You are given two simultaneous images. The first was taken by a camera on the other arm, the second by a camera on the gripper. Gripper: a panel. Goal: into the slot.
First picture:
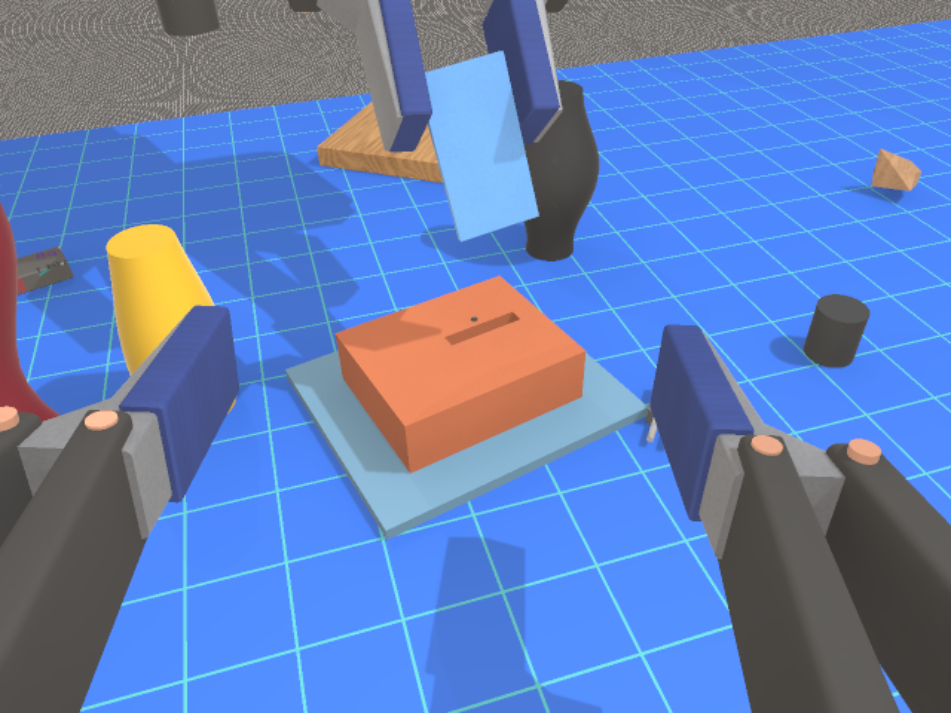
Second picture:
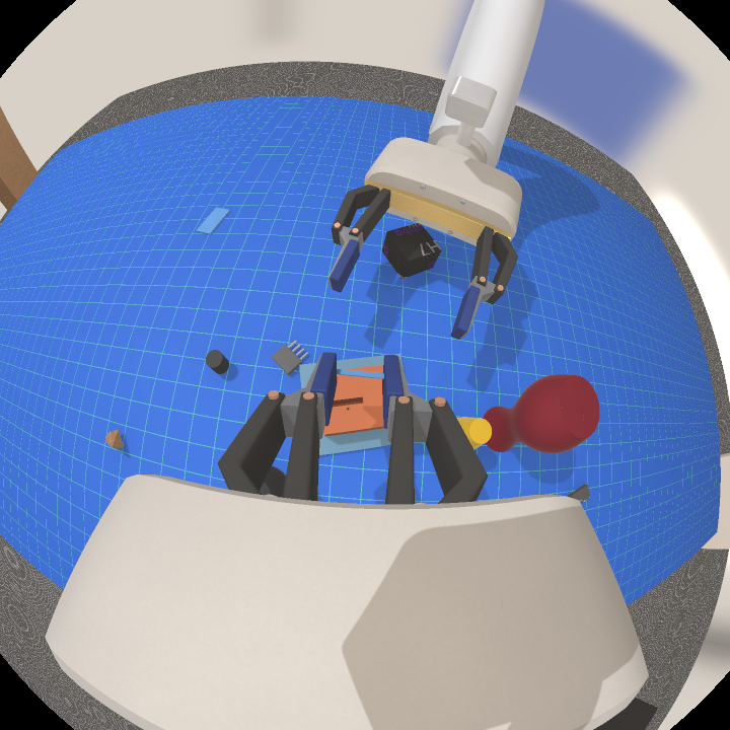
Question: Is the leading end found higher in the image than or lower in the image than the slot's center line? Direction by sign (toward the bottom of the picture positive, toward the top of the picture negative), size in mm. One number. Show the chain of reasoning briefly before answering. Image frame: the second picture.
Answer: Leading end at [348, 373], slot at [347, 402]
Gap along the axis ≈ 40.0 mm
Pushed straight in, it lands at [345, 389]
Its miss has a component of 12.8 px toward the top of the picture
Scale that way ≈ 1.28 px/mm
Offset = 12.8 / 1.28 = 10.0 mm
So: -10.0

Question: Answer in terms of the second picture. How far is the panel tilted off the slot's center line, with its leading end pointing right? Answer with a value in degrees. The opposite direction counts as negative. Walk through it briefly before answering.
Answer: Leading end at [348, 373]
30 mm back along its center line: [358, 374]
If it were straight, that would be at [352, 357]
The difference has a component of 6.8 px right
At about 1.87 px/mm, that's 6.8 / 1.87 = 3.6 mm
Its upper end leans asin(3.6 / 30) = 7° that way, so its leading end points left
So: -7

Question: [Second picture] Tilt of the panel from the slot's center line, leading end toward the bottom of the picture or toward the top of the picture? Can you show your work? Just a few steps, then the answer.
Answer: Leading end at [348, 373]
30 mm back along its center line: [358, 374]
If it were straight, that would be at [352, 357]
The difference has a component of 15.3 px toward the bottom of the picture
At about 1.77 px/mm, that's 15.3 / 1.77 = 8.6 mm
Its upper end leans asin(8.6 / 30) = 17° that way, so its leading end points toward the top of the picture
So: up

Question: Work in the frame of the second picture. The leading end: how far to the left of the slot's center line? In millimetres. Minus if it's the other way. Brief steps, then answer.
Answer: Leading end at [348, 373], slot at [347, 402]
Gap along the axis ≈ 40.0 mm
Pushed straight in, it lands at [345, 389]
Its miss has a component of 1.8 px left
Scale that way ≈ 1.32 px/mm
Offset = 1.8 / 1.32 = 1.4 mm
So: 1.4

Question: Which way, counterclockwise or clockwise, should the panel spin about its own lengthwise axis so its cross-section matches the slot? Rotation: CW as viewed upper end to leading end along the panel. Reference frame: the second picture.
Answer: counterclockwise

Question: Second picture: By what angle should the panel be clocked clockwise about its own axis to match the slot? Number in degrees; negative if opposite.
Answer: -12
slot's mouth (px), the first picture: [482, 328]
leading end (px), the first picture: [498, 228]
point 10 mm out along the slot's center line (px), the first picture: [482, 301]
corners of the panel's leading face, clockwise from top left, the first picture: [458, 240], [535, 214], [539, 216], [460, 242]
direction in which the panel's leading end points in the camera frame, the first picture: [0.24, 0.88, 0.42]
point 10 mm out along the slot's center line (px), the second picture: [347, 399]
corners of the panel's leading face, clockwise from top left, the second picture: [331, 369], [366, 373], [365, 377], [331, 374]
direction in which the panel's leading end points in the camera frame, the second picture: [-0.25, 0.02, 0.97]
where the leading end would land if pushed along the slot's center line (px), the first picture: [499, 345]
